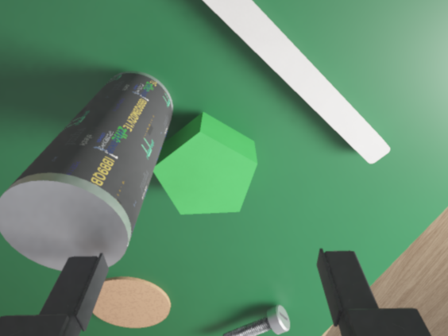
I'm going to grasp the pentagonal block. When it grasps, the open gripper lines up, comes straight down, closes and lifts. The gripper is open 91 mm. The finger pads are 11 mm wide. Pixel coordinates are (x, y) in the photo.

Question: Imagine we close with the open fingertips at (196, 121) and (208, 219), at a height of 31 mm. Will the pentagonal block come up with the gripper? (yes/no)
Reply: yes
